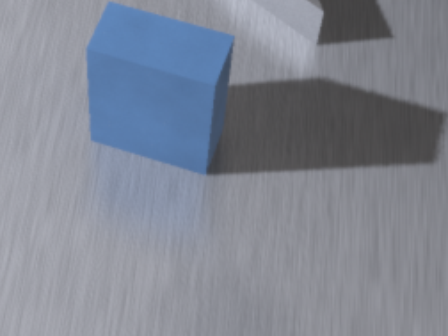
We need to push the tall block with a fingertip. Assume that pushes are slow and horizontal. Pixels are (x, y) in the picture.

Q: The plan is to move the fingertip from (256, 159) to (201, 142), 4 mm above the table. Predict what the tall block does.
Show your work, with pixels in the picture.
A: In the picture, it goes mostly left.
The center of mass is at (158, 91). Projected to the push's height, it's at (157, 129).
The push's line passes through the center of mass.
Pushing left, through the center of mass, slides it with almost no turn.
Answer: It slides along with almost no turn.
